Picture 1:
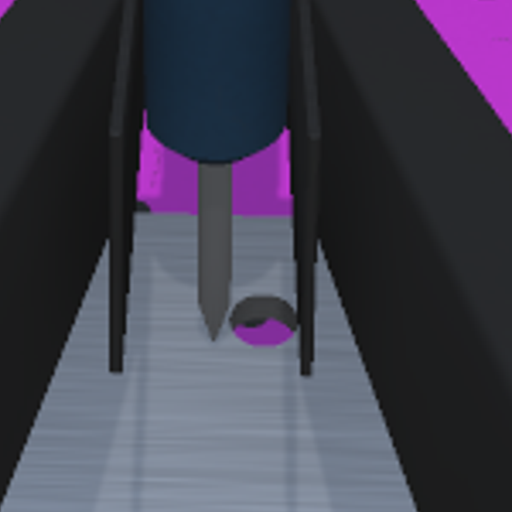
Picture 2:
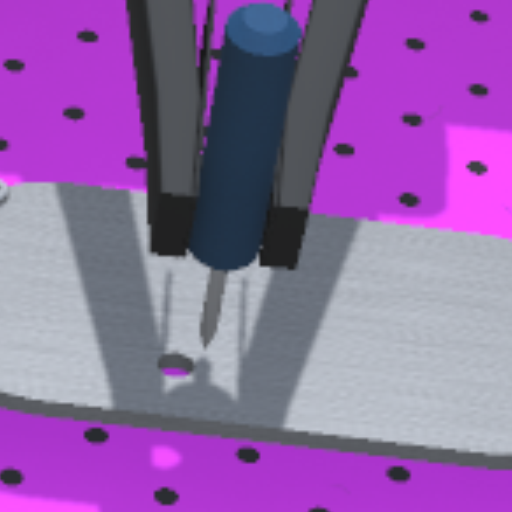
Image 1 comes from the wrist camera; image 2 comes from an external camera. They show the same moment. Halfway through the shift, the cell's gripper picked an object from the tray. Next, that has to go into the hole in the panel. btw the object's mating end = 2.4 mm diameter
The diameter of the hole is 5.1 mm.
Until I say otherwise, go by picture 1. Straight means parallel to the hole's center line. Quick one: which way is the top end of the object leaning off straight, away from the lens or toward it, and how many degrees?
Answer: Away from the lens, 8°
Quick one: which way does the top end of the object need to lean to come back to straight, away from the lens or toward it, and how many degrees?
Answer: Toward the lens, 8°
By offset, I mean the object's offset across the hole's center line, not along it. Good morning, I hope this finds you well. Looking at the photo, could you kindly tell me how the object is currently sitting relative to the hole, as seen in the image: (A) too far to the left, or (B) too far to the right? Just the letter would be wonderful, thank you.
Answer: A
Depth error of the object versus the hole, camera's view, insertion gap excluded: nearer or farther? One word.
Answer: nearer
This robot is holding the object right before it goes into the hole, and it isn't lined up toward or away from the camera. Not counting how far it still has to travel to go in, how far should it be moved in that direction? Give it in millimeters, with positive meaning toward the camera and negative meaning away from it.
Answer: -2.9 mm
